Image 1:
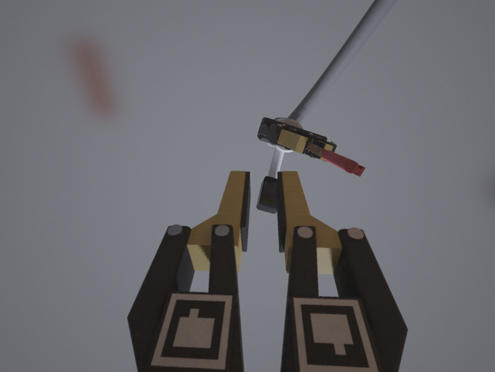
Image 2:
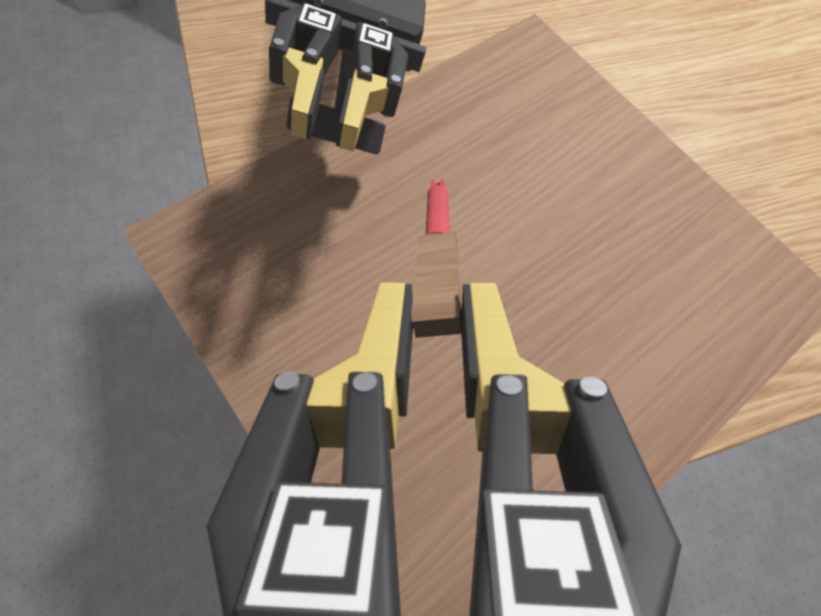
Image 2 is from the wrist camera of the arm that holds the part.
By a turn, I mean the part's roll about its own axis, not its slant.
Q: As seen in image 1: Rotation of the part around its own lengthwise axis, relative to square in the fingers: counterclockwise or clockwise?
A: clockwise

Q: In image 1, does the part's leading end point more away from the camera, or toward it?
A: toward
